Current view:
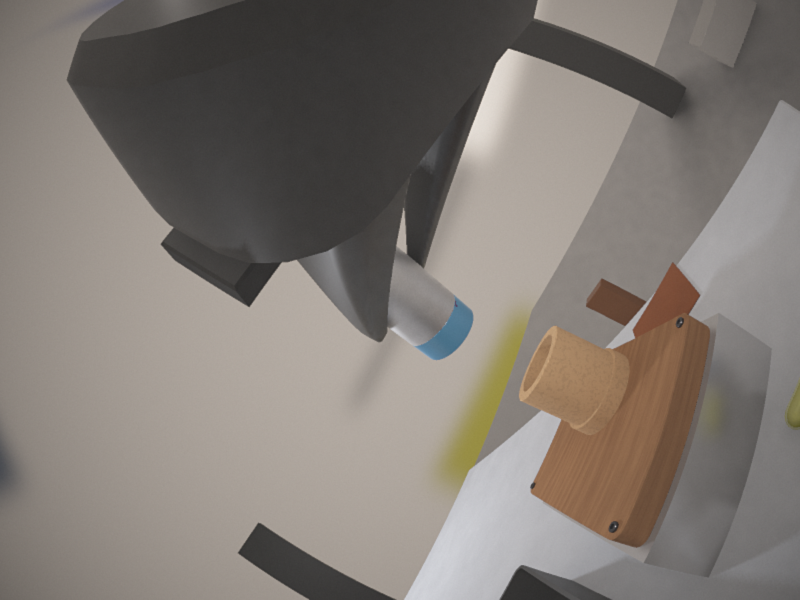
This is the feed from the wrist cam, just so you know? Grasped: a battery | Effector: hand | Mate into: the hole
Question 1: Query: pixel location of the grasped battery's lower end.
[450, 333]

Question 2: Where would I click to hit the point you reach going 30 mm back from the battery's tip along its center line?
[407, 299]

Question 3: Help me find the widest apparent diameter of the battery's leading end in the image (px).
64 px

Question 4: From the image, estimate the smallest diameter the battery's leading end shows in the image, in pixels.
30 px

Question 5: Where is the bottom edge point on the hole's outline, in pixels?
[523, 391]

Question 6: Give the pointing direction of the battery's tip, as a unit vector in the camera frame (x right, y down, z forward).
[0.74, 0.58, 0.32]

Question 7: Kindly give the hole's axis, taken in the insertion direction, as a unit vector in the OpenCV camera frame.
[0.88, 0.41, -0.22]

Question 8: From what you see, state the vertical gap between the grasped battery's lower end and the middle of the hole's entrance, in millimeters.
50.7 mm

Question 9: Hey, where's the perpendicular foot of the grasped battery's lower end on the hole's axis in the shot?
[455, 324]

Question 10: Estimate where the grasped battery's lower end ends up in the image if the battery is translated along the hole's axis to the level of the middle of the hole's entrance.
[537, 374]

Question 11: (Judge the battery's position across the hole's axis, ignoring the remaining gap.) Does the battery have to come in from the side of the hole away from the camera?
No

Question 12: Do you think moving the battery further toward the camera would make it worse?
Yes

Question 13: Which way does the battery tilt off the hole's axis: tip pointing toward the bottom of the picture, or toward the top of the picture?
Down

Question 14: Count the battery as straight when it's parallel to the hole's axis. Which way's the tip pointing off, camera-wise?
Away from the camera.

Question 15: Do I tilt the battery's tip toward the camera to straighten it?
Yes.
